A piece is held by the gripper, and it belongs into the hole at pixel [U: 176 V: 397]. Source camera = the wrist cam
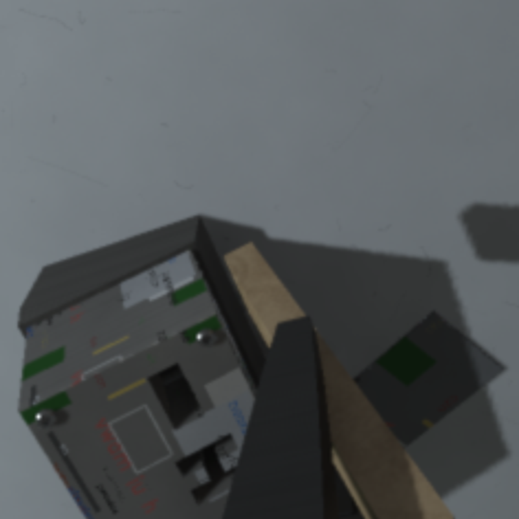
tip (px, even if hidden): (249, 276)
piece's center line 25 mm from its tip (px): (274, 315)
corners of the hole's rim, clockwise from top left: (146, 378), (177, 362), (204, 415), (175, 430)
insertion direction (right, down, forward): [-0.26, -0.24, 0.94]
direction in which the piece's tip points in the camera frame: [-0.25, -0.17, 0.95]
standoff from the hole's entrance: 2.2 mm
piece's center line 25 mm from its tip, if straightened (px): (274, 322)
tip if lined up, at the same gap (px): (177, 401)
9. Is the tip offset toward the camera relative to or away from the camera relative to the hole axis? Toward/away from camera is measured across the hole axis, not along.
toward
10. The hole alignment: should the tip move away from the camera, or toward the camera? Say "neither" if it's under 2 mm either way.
away
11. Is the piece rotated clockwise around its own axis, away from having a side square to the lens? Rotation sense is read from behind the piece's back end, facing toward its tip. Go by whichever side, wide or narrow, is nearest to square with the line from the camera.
yes
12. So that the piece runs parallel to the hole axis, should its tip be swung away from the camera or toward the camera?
toward
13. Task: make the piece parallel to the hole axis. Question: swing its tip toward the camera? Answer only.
yes
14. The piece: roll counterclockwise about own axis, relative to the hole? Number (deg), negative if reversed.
0.0
